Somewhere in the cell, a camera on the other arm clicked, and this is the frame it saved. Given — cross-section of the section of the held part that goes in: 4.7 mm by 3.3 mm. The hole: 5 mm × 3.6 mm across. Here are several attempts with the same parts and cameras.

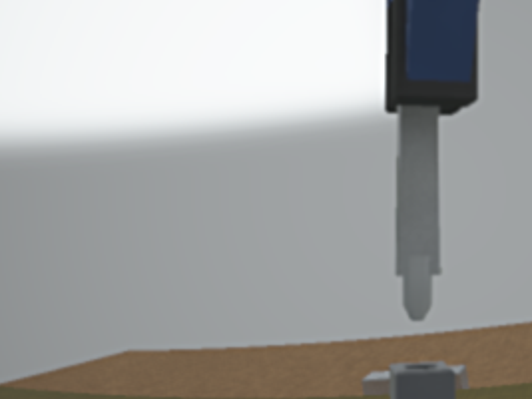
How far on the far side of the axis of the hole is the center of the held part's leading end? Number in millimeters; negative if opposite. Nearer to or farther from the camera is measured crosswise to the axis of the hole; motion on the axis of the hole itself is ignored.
1.4
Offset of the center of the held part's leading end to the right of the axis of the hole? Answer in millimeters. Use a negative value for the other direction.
-0.4
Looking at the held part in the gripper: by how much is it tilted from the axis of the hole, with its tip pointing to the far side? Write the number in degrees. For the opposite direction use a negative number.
6
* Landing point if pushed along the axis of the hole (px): (418, 364)

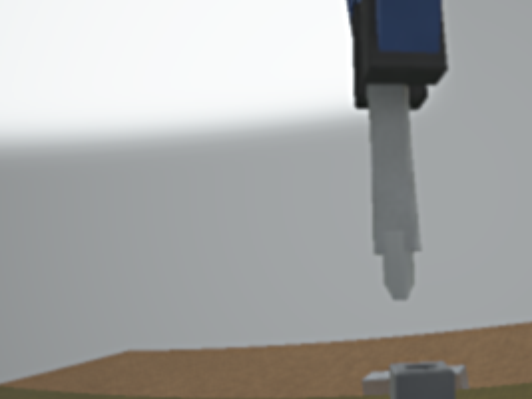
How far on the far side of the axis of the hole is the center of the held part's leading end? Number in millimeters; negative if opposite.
-2.1
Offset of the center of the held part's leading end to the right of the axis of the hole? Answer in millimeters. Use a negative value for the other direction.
-2.8
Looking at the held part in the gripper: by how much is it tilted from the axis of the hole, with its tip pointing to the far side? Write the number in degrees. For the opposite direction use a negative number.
-5
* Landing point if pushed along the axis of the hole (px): (402, 369)

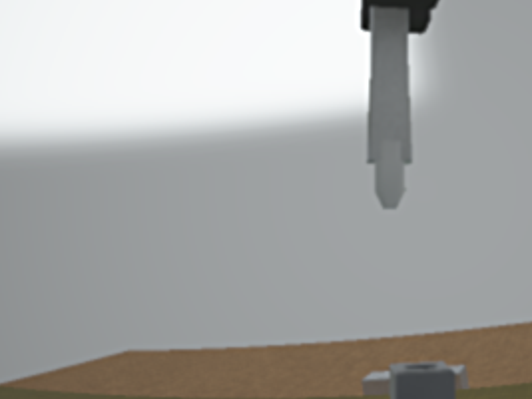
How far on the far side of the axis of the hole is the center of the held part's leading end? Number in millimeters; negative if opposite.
-0.4
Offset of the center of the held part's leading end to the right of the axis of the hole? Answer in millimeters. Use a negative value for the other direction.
-4.2
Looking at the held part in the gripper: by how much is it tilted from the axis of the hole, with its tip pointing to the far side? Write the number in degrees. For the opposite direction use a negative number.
-4
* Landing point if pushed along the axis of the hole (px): (393, 367)

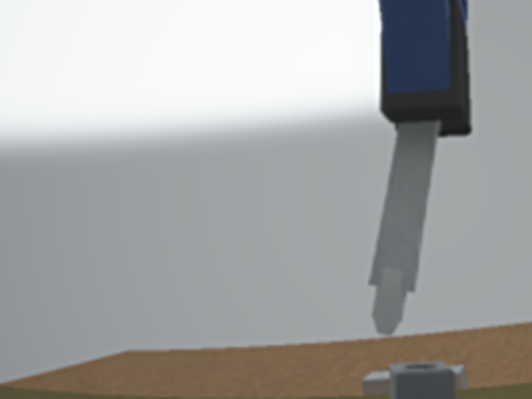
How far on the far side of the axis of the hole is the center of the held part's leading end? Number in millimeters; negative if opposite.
-0.2
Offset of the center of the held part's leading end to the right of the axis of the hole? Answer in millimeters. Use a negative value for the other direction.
-5.4
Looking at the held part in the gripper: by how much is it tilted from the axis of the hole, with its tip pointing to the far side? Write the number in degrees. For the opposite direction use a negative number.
1
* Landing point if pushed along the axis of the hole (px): (385, 367)

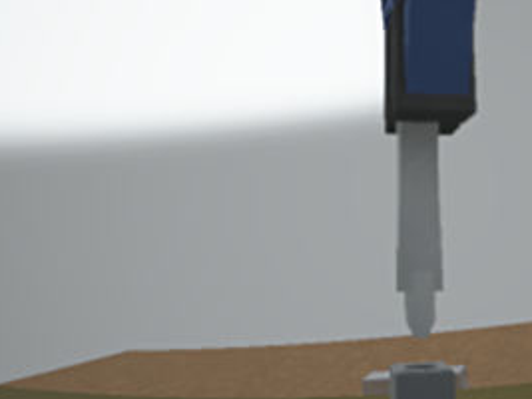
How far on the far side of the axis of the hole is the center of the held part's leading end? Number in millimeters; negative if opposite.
-0.1
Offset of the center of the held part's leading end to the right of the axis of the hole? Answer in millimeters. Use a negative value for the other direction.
0.1
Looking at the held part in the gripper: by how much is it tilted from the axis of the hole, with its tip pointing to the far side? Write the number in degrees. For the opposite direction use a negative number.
1
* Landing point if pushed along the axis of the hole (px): (421, 366)

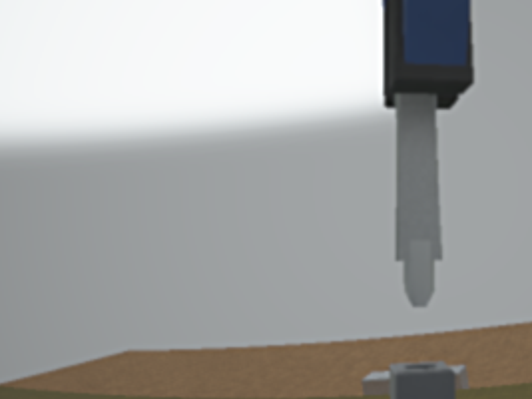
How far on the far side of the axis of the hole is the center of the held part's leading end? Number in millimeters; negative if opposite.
0.0
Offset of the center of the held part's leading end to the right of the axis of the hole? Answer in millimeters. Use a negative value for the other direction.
0.0
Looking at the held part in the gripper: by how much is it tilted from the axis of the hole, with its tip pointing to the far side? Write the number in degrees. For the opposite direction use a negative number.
0
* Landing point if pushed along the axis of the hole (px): (421, 366)

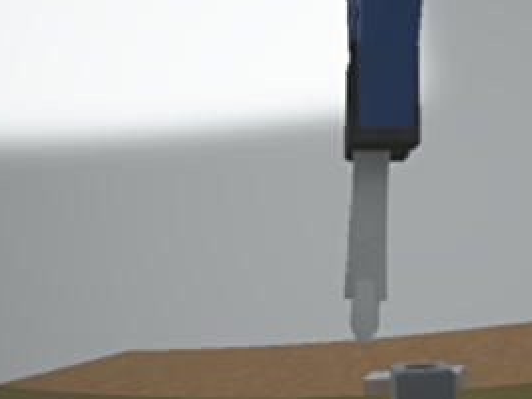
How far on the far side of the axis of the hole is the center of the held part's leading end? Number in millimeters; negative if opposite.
6.8
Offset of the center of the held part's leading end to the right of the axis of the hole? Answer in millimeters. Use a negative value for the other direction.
-8.9
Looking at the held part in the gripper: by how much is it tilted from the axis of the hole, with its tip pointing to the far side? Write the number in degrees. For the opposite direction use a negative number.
-8
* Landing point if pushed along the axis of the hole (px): (363, 359)

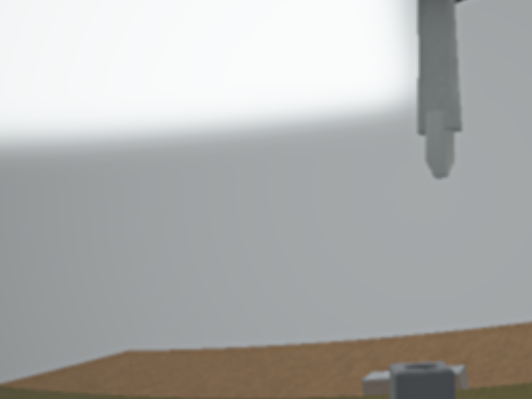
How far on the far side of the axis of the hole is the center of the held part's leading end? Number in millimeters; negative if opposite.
0.3
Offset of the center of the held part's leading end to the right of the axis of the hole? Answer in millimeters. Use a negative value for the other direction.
3.6
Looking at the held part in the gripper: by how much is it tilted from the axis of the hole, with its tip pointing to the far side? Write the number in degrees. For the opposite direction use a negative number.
0
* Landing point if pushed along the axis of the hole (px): (444, 365)
